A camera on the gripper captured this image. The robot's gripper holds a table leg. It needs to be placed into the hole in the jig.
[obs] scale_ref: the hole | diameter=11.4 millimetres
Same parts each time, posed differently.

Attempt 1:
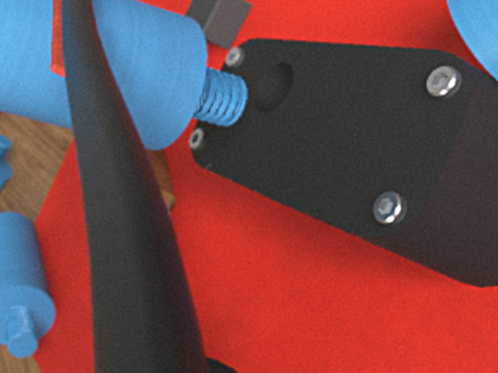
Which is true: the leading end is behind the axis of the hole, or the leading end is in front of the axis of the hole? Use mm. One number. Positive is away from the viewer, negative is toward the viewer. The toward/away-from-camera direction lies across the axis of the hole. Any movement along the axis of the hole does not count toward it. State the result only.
-10.6
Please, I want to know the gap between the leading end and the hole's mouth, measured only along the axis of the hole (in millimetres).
13.2

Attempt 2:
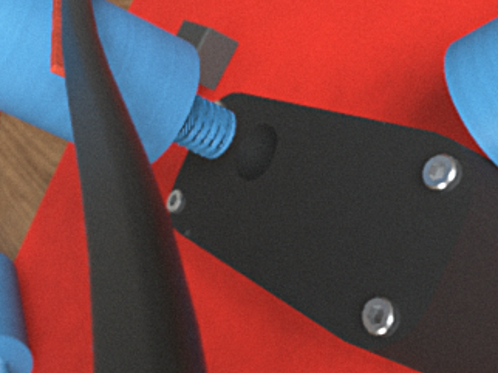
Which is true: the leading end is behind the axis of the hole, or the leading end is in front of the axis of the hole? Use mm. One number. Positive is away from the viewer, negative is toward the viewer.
0.0
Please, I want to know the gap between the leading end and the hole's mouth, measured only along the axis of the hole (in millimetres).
8.5

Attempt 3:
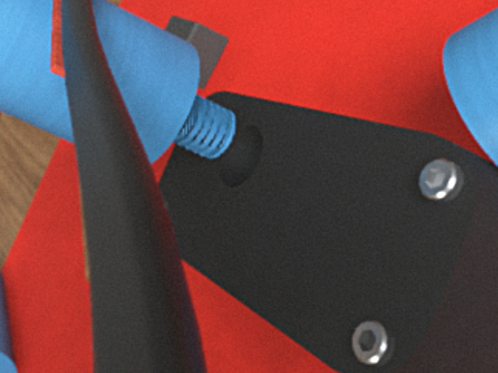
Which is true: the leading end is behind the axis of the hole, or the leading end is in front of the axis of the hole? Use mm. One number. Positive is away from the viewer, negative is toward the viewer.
+8.8
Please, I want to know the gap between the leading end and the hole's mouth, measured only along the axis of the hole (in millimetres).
0.2

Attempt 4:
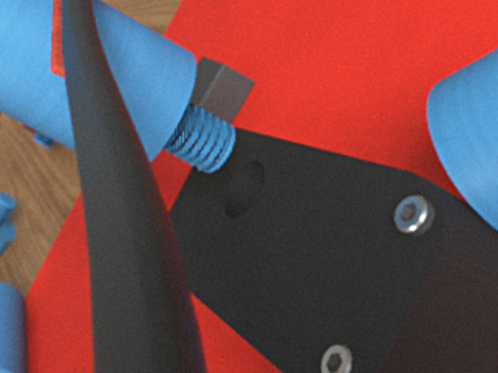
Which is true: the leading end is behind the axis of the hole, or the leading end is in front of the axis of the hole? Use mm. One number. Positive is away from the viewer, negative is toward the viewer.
+0.6
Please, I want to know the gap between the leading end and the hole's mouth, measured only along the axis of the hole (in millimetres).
7.5

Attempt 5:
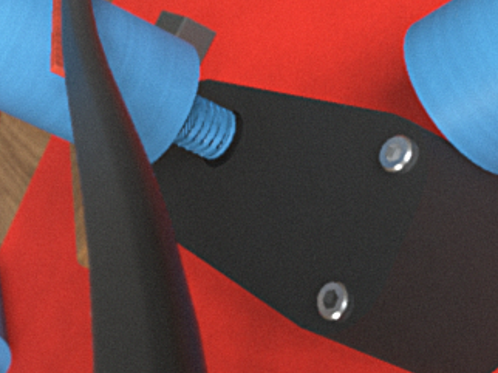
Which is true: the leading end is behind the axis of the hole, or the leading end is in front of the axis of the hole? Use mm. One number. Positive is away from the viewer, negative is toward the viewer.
+0.2
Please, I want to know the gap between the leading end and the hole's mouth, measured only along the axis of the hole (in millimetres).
0.8

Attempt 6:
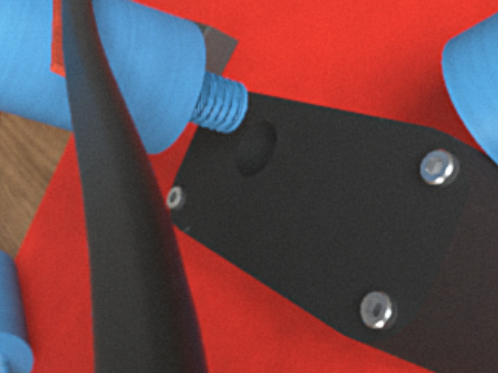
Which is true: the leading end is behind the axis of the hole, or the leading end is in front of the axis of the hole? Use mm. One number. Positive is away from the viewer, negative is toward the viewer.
-0.5
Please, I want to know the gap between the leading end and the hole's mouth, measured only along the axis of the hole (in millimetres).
8.4

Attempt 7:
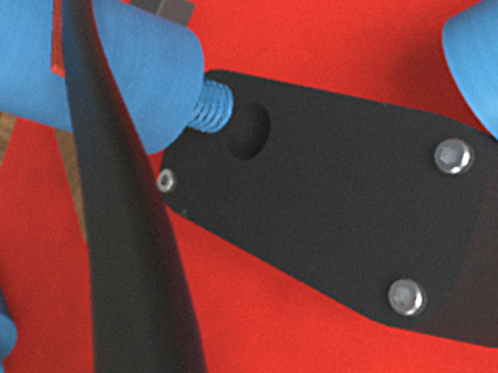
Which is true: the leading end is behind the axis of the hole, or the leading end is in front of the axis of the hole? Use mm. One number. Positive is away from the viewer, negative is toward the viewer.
+3.9
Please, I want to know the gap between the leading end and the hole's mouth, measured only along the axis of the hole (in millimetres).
5.8
